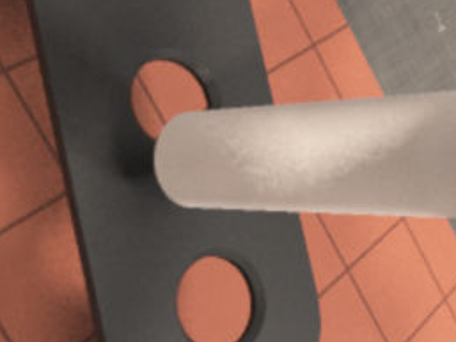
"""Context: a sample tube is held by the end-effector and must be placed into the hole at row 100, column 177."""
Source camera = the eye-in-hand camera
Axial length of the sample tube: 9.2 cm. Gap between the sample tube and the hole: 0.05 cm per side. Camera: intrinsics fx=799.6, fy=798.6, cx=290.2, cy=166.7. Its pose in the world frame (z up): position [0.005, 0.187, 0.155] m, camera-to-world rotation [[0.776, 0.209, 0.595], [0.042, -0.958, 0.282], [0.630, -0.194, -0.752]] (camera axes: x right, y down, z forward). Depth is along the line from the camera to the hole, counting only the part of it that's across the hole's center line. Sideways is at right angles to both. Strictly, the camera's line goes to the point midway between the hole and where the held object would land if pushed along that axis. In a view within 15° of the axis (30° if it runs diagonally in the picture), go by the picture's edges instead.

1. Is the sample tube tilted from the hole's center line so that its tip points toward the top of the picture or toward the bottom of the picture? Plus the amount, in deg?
12.9° up

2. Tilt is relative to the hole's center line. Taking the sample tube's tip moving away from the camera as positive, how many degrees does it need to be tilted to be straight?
3.6°

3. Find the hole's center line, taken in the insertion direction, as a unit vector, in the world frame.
[0.00, 0.00, -1.00]

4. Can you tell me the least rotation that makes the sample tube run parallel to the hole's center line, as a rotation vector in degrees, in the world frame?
[-9, -10, 0]

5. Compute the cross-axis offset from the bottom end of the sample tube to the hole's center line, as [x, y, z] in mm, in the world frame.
[1.9, 12.8, 0.0]

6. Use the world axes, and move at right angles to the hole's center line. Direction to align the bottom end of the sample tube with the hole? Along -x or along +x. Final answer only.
+x

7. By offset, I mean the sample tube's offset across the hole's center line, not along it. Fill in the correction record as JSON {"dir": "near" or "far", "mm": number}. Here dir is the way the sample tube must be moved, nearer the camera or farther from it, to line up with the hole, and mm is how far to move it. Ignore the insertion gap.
{"dir": "far", "mm": 9}

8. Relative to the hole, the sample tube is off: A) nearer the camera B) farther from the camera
A
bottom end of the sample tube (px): (188, 159)
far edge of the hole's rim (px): (211, 86)
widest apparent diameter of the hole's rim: 94 px
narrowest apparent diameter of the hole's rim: 76 px
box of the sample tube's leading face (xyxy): [154, 117, 219, 202]
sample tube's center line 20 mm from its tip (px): (280, 157)
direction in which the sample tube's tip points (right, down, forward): [-0.74, 0.01, 0.67]
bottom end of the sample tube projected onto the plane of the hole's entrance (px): (161, 169)
